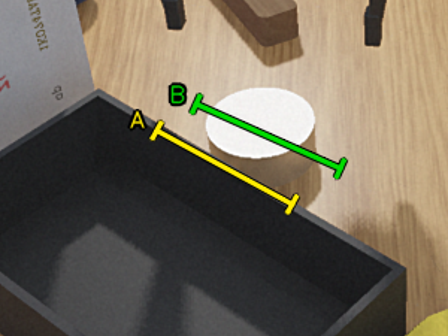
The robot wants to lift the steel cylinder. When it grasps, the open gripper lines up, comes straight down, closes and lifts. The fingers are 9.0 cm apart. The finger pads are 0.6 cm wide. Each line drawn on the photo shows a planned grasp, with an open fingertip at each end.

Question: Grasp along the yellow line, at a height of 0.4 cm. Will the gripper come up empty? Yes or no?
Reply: Yes
